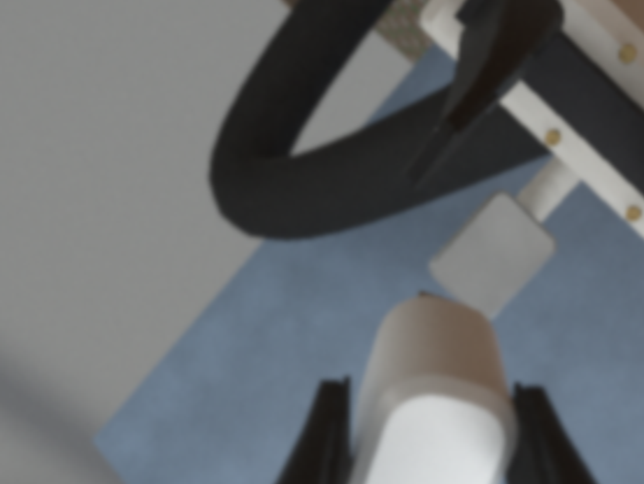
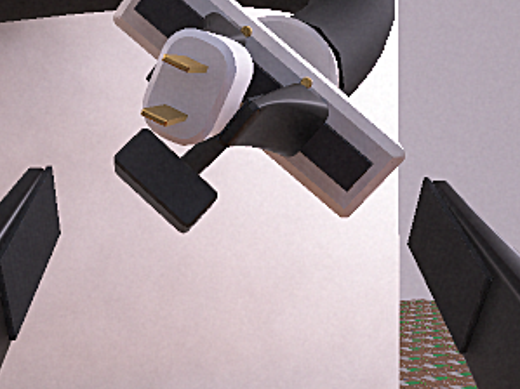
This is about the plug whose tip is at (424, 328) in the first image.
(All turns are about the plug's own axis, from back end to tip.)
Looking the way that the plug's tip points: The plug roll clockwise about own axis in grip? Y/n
Yes
